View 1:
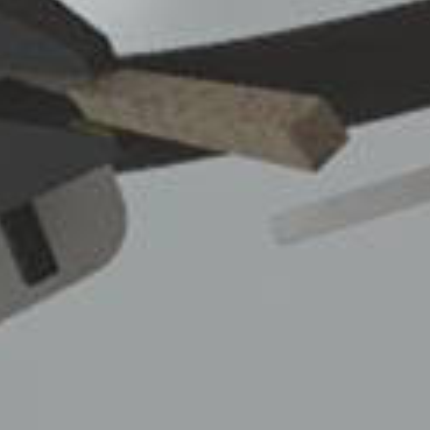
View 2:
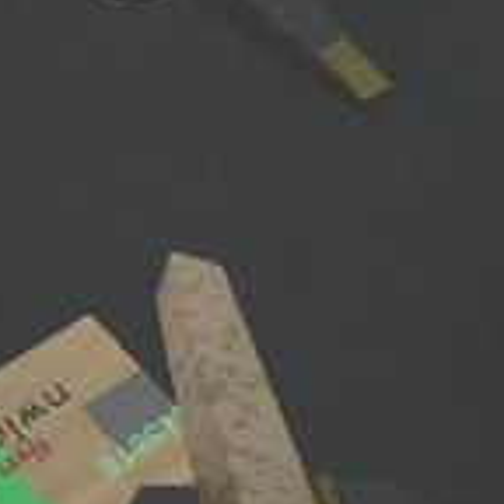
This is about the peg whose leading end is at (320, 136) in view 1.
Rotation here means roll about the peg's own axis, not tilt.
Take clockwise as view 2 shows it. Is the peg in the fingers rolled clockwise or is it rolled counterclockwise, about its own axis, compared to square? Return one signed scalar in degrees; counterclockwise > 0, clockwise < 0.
-18
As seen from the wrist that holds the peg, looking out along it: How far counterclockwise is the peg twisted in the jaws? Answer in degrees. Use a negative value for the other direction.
-18
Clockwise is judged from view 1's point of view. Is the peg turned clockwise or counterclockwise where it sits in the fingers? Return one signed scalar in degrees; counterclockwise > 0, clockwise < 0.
18
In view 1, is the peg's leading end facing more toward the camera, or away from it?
Toward
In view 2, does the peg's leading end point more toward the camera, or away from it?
Away
